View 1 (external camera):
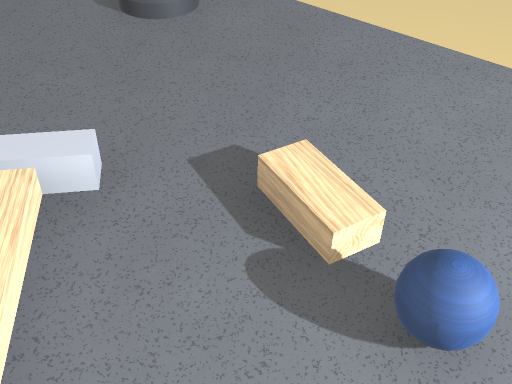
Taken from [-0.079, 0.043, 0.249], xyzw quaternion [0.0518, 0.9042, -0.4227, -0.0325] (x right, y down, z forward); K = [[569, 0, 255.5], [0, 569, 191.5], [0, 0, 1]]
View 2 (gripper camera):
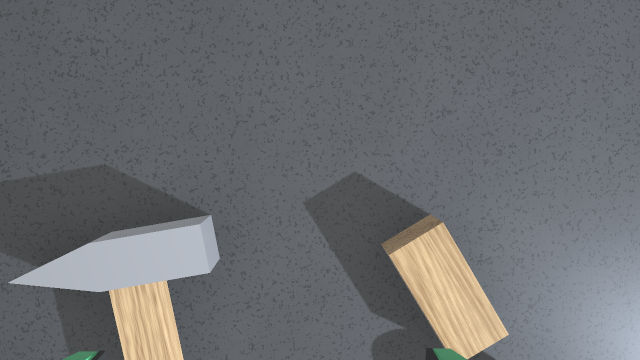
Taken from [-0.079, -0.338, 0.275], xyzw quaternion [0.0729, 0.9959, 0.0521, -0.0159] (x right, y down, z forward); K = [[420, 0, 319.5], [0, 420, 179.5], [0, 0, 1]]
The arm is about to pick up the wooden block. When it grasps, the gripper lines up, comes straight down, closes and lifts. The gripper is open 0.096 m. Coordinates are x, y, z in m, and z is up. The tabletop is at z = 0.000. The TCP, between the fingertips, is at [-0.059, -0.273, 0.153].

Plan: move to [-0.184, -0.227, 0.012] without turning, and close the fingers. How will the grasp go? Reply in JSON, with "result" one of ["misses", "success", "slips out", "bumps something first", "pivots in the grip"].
{"result": "bumps something first"}

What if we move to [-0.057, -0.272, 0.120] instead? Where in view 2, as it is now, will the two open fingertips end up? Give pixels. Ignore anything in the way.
[144, 317] and [396, 316]

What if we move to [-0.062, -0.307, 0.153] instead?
[95, 247] and [423, 247]
